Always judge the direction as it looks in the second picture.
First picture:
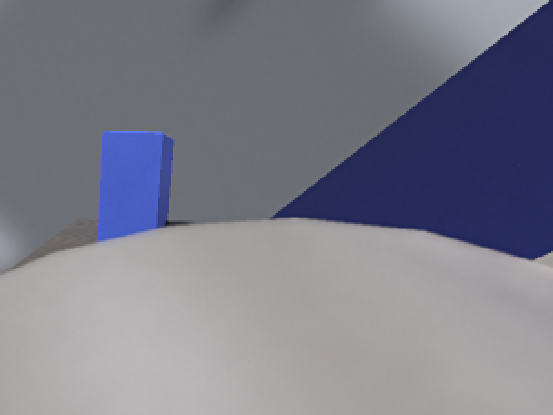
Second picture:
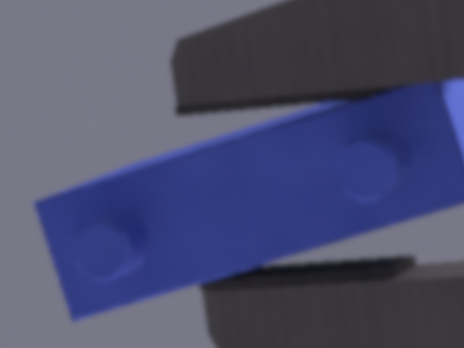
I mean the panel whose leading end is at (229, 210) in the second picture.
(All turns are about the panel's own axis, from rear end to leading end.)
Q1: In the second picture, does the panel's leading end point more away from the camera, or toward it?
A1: toward
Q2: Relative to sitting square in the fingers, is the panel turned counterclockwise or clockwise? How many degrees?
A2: counterclockwise, 11°
